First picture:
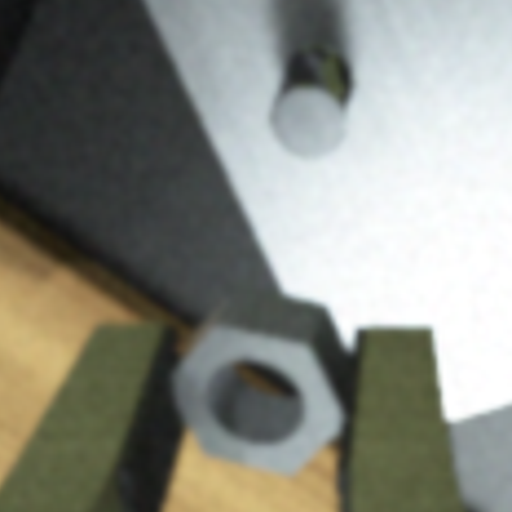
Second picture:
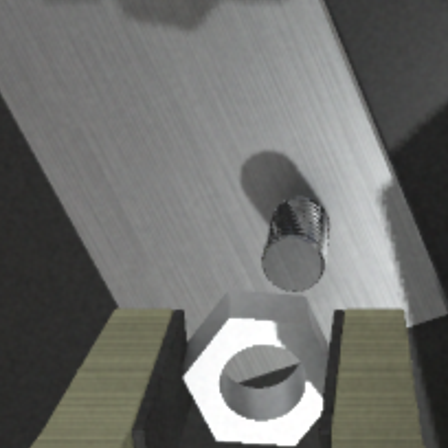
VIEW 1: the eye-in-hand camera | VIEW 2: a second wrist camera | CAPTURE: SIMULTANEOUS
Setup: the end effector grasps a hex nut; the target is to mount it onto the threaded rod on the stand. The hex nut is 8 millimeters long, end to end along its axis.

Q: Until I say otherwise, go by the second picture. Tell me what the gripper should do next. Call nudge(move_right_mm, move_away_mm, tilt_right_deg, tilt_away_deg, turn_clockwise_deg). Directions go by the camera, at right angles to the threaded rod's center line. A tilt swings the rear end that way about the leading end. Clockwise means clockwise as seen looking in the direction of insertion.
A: nudge(2.0, 9.0, -8, 6, 0)
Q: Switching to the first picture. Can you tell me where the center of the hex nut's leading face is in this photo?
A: [276, 356]
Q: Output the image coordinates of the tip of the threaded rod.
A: [308, 122]
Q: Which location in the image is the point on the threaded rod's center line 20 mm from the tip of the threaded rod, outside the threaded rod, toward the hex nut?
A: [293, 186]
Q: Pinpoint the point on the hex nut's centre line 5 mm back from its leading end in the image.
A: [264, 383]
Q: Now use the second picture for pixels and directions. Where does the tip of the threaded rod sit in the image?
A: [292, 264]
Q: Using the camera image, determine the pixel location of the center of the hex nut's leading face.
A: [260, 351]
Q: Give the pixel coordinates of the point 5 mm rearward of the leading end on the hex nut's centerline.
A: [261, 369]
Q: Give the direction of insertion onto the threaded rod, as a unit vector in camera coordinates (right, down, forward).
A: [0.00, -0.49, 0.87]
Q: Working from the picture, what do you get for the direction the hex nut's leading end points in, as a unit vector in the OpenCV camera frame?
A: [-0.15, -0.43, 0.89]
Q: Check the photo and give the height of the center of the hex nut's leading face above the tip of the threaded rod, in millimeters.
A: 43 mm
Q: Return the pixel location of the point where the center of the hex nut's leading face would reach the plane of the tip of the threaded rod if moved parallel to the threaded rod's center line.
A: [290, 210]
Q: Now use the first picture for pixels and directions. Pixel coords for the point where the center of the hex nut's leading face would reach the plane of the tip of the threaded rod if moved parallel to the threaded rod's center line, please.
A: [311, 191]
